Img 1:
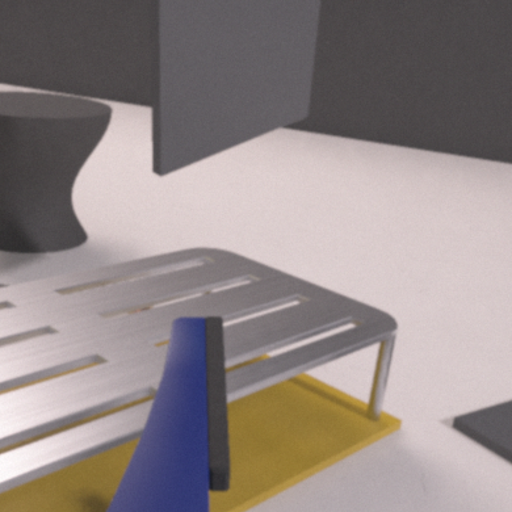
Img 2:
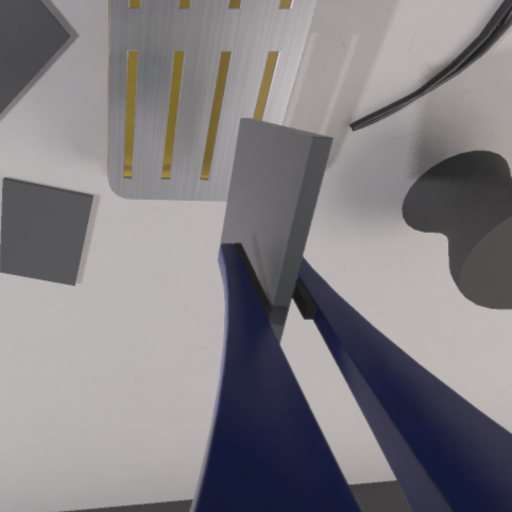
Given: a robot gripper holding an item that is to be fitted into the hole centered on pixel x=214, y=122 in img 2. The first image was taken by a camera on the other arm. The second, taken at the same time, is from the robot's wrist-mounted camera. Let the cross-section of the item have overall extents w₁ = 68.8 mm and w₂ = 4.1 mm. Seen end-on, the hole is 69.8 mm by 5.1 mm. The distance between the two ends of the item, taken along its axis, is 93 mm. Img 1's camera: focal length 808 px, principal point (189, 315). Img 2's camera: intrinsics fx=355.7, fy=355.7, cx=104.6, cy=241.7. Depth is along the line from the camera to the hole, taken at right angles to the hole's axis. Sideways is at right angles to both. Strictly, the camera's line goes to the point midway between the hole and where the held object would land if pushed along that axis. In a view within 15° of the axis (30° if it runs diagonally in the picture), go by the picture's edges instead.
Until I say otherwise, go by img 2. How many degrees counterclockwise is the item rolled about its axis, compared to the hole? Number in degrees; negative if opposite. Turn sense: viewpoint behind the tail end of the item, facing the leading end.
0
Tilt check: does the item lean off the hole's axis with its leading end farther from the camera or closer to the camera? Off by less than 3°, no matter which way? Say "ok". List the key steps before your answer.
If it were straight, the item would be seen about 32° from end-on
It's seen about 16° from end-on
Its tail end leans 32 - 16 = 16° closer to the camera, so its leading end points farther from the camera
Answer: Farther
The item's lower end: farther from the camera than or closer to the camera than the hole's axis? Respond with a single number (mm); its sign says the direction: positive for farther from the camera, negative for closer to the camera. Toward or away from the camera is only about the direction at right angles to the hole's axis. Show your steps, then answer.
Img 2: leading end at (232, 194), hole at (214, 122)
Img 1: leading end at (235, 142), hole at (184, 295)
Let g be the gap along the axis, d the offset away from img 2's camera, and s the offset to the right in img 2
s ≈ -10.4 mm
In img 2 it looks 32.5 mm out along the axis: 0.36 g + 0.93 d + 0.06 s = 32.5
In img 1 it looks 52.0 mm out along the axis: 0.93 g + 0.35 d + 0.05 s = 52.0
Solving: g = 50.4 mm, d = 16.1 mm
Answer: 16.1
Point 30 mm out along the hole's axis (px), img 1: (191, 209)
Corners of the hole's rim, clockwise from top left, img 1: (97, 313), (248, 275), (259, 279), (107, 319)
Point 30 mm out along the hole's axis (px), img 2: (227, 140)
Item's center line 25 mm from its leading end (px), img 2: (240, 209)
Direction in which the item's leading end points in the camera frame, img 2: [0.19, -0.36, 0.91]
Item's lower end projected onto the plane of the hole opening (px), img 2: (211, 155)
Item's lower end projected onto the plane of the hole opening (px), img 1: (220, 283)
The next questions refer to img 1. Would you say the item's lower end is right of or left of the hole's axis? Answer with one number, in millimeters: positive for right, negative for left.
12.2
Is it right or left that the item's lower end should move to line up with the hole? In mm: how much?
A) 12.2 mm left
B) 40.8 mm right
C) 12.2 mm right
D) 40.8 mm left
A
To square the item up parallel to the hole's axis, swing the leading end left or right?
Left
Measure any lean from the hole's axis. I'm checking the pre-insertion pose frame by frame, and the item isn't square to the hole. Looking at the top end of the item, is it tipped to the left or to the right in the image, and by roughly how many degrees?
To the left, about 3°
